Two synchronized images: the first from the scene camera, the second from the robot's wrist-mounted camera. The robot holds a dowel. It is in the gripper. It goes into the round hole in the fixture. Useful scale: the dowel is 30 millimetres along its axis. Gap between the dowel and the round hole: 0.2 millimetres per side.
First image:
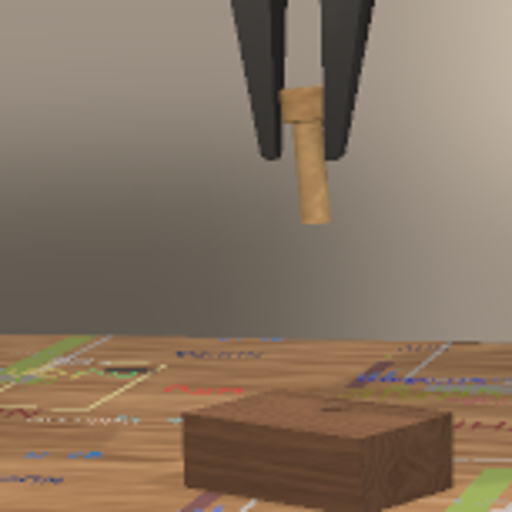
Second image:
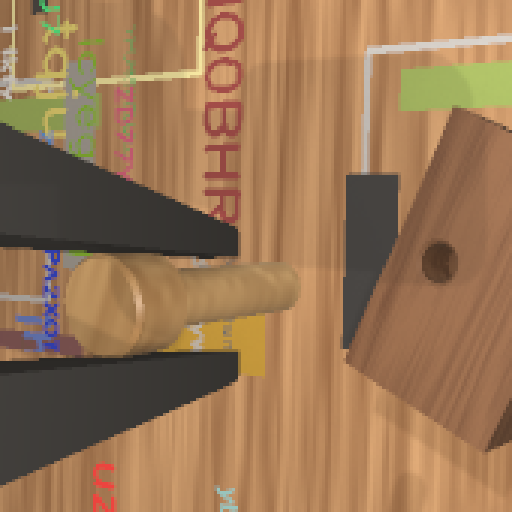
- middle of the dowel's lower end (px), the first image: (316, 222)
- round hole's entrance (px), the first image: (334, 407)
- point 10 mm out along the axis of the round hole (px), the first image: (333, 364)
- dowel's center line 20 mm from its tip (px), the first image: (308, 134)
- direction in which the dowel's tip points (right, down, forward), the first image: [0.10, 0.96, 0.26]
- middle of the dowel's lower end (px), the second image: (280, 286)
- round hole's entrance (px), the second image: (436, 263)
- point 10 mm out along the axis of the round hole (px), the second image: (409, 262)
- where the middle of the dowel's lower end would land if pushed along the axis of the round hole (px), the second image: (426, 283)
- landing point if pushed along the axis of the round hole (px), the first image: (320, 405)
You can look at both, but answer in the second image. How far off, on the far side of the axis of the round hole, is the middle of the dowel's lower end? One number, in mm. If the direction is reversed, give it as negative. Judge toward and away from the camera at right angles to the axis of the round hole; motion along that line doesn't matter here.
+2.1
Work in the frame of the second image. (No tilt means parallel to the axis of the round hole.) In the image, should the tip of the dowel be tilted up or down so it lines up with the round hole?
down
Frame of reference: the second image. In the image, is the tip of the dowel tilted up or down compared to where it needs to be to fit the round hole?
up
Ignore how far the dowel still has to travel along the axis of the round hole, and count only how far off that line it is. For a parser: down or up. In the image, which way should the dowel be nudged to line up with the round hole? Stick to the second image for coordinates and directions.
up
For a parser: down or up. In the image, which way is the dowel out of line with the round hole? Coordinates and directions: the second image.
down
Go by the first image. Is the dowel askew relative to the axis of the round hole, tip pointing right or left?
right
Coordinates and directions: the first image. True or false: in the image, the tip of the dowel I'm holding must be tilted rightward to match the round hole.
False
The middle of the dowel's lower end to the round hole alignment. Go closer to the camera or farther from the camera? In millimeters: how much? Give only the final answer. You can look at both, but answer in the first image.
2.9 mm closer
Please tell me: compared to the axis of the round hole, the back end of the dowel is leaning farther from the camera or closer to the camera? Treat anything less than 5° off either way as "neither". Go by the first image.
neither
